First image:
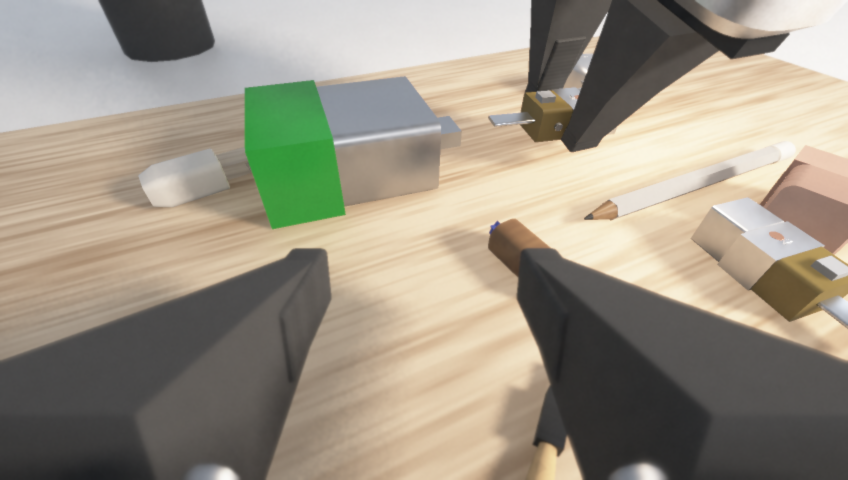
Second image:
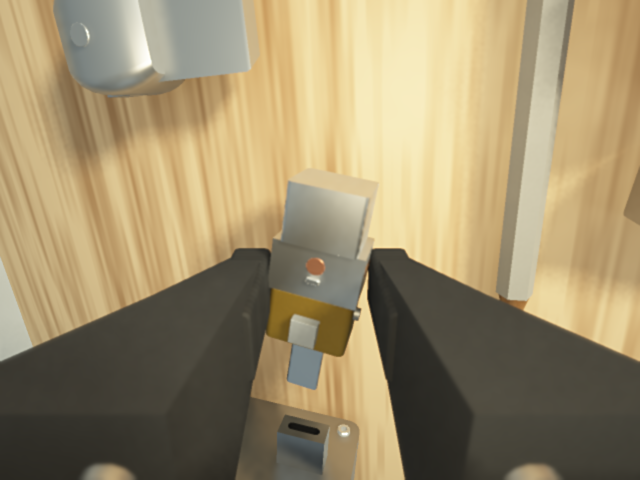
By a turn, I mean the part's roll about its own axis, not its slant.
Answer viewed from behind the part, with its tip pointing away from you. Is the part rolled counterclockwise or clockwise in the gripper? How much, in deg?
15 degrees clockwise

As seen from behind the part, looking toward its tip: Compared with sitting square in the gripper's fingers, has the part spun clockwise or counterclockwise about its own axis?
clockwise
